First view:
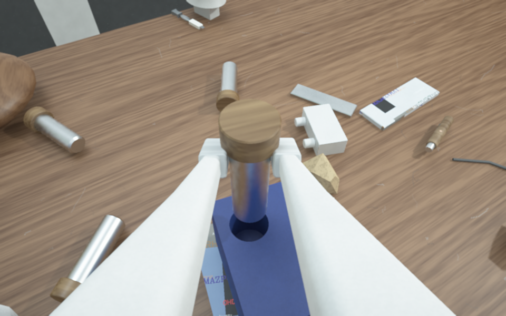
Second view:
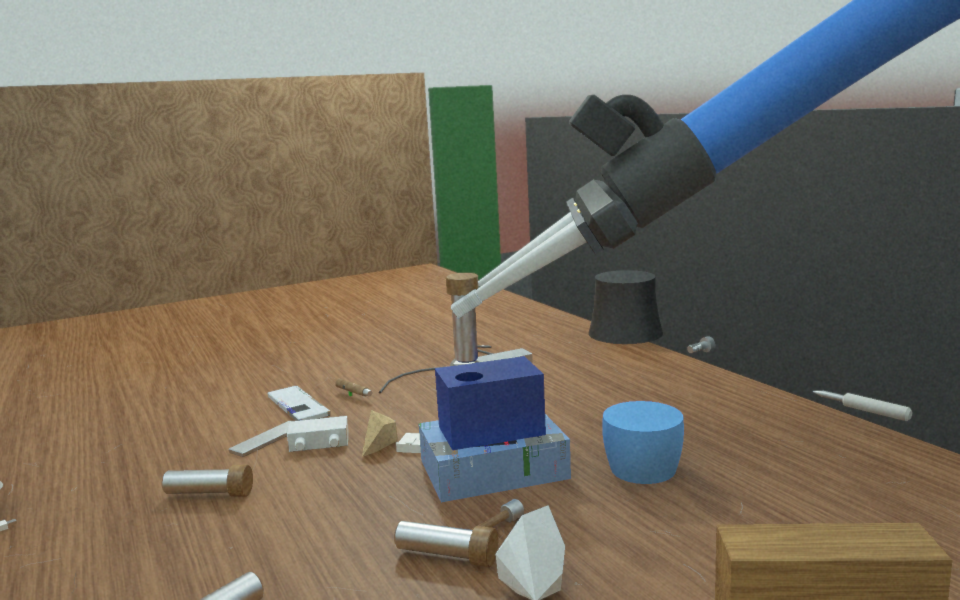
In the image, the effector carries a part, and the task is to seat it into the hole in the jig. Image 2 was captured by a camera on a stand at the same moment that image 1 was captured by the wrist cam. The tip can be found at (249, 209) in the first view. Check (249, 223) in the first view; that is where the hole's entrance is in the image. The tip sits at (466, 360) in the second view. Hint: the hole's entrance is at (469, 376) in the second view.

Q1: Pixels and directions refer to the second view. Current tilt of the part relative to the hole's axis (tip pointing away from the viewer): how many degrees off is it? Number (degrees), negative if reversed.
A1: 0
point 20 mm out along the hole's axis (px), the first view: (248, 201)
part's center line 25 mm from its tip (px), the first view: (249, 177)
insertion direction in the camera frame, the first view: [0.00, 0.63, 0.78]
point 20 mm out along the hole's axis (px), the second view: (467, 348)
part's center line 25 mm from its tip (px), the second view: (464, 324)
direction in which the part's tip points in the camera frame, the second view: [0.05, 0.97, 0.24]
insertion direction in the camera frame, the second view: [0.05, 0.97, 0.24]
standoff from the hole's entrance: 12.0 mm
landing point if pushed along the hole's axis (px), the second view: (467, 376)
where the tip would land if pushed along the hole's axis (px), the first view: (249, 221)
